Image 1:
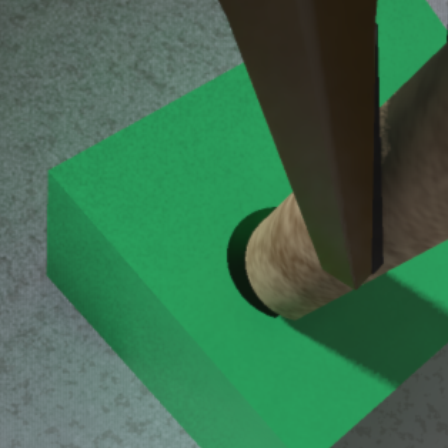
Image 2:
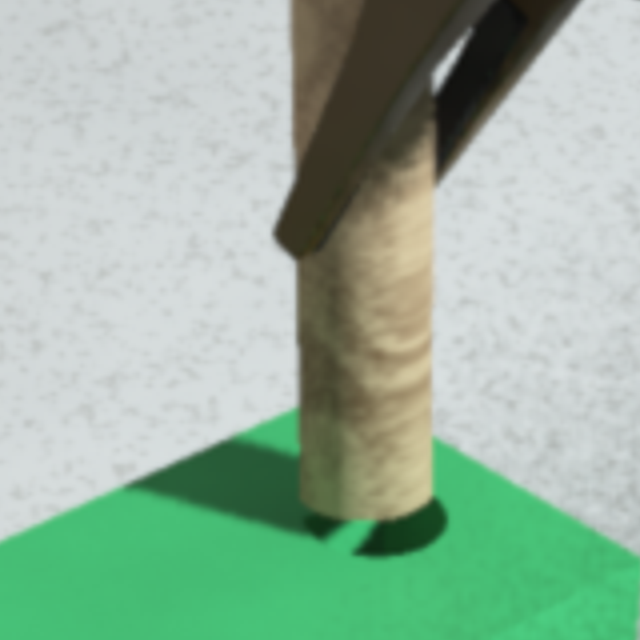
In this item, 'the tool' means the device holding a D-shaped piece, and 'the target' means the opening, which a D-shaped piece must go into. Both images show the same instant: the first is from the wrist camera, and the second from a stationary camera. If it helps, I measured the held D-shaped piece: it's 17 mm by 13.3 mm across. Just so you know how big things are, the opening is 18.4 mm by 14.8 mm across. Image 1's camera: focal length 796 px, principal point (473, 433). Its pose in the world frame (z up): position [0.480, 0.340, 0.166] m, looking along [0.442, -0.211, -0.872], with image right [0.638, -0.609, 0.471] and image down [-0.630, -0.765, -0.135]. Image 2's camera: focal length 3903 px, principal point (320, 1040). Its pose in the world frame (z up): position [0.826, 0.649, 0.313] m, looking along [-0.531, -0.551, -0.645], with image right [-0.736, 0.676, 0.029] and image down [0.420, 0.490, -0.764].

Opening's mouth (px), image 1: (287, 263)
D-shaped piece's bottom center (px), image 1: (301, 266)
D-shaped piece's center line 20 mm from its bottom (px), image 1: (350, 232)
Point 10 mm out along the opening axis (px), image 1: (305, 241)
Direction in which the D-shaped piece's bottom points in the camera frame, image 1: [-0.51, 0.05, 0.86]
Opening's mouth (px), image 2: (374, 517)
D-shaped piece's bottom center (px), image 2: (365, 489)
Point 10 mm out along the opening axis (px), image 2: (377, 448)
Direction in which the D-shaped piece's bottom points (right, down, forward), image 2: [0.02, 0.82, 0.58]
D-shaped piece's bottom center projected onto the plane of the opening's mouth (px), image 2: (364, 511)
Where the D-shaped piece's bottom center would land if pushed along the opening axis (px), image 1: (295, 273)

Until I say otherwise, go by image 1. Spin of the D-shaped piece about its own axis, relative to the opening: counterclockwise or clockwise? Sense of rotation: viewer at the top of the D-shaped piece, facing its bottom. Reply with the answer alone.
Counterclockwise

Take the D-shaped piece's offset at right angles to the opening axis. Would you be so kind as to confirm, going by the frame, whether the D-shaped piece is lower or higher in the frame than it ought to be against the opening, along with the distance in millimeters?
Lower, 1.3 mm

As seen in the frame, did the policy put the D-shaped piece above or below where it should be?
Below

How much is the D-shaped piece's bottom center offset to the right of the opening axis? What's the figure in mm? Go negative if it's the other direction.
1.4

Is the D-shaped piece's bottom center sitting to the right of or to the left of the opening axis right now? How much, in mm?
1.4 mm right

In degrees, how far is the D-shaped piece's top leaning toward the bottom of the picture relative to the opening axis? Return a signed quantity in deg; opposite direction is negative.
5

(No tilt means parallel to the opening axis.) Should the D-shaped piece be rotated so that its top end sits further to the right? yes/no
no

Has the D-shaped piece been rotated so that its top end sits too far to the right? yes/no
yes
